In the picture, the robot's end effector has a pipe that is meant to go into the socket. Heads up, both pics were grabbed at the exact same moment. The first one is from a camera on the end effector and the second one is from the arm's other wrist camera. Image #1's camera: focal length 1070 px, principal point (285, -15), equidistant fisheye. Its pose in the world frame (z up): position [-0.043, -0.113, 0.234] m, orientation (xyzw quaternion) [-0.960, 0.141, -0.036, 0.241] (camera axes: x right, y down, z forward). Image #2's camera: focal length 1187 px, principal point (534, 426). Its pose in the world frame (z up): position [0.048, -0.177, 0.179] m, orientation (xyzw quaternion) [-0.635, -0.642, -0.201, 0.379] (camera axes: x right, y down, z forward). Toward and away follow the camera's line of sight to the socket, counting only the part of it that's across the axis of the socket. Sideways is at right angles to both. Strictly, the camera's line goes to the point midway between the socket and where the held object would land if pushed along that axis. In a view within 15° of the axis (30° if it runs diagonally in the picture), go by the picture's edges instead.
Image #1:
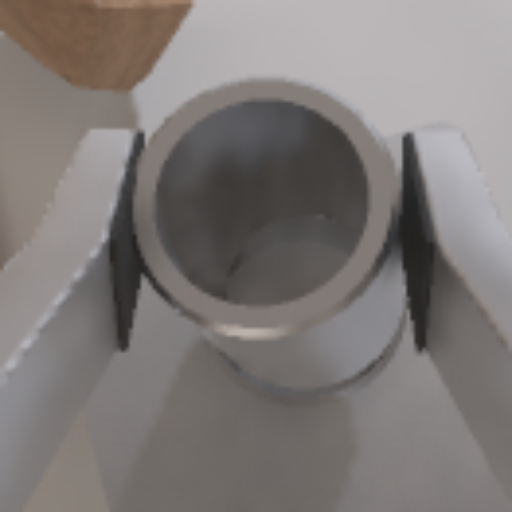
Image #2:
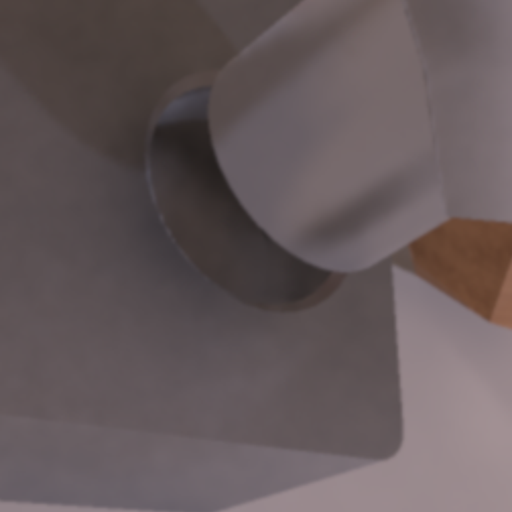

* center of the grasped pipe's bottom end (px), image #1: (304, 289)
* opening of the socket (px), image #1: (302, 303)
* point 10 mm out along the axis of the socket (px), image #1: (303, 291)
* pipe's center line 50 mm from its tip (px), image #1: (262, 204)
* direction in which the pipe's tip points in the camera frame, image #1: [0.12, 0.47, 0.87]
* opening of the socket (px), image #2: (259, 190)
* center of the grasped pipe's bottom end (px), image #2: (309, 162)
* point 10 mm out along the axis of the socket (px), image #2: (301, 166)
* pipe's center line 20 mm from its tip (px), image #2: (407, 92)
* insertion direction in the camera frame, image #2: [-0.74, 0.22, 0.63]
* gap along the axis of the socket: 11.9 mm
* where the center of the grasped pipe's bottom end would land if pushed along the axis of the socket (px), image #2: (258, 191)
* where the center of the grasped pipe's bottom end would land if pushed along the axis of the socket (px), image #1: (303, 303)
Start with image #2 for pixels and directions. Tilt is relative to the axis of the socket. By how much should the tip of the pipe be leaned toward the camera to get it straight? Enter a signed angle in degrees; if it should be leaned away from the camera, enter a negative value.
-6°
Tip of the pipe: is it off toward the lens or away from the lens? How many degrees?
Toward the lens, 6°
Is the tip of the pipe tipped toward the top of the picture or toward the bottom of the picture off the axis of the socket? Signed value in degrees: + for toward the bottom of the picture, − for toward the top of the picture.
4
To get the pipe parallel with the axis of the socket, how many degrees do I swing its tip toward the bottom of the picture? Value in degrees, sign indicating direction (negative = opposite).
-4
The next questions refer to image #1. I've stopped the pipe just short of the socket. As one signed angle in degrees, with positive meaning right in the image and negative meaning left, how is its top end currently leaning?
-7°
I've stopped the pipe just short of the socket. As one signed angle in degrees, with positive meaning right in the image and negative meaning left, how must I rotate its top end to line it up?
7°
